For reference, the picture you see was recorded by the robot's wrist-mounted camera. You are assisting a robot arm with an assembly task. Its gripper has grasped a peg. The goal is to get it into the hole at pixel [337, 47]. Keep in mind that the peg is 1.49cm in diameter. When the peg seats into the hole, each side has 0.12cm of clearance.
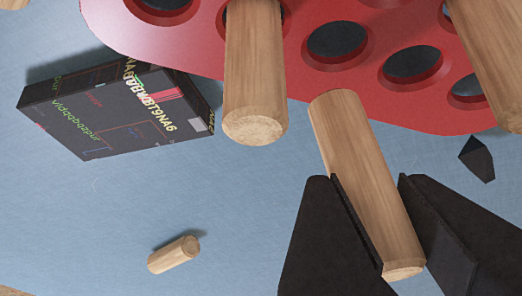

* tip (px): (331, 101)
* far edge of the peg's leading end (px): (333, 111)
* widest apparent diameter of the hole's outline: 63 px
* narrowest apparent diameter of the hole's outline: 43 px
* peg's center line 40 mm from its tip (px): (380, 234)
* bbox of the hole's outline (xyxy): [306, 24, 369, 68]
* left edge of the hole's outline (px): (306, 53)
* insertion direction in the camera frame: [0.04, -0.79, 0.61]
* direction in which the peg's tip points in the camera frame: [-0.13, -0.80, 0.59]
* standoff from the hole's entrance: 11 mm
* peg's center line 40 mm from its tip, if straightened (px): (352, 234)
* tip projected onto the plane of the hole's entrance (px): (327, 74)
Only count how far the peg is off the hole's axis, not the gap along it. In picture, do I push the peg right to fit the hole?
Yes
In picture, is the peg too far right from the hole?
No
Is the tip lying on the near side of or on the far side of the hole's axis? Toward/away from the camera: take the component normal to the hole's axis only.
far side
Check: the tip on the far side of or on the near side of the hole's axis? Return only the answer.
far side
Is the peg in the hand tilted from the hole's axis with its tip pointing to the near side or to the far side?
near side
